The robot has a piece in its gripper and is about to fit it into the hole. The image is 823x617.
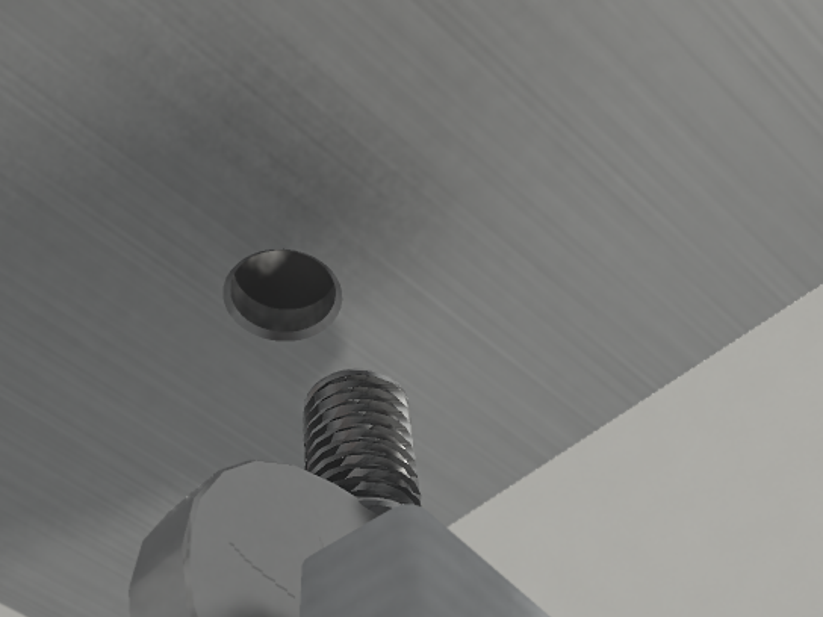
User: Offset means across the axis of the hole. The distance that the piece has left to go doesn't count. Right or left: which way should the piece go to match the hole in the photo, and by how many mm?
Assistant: Left, 7 mm

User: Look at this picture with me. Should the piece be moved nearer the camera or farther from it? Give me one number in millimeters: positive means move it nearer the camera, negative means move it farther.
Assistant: +3 mm

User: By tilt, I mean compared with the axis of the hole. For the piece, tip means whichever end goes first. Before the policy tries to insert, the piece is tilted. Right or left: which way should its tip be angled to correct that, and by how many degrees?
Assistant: Right, 3.6 degrees

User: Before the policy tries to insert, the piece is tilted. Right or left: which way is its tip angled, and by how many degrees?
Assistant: Left, 3.6 degrees
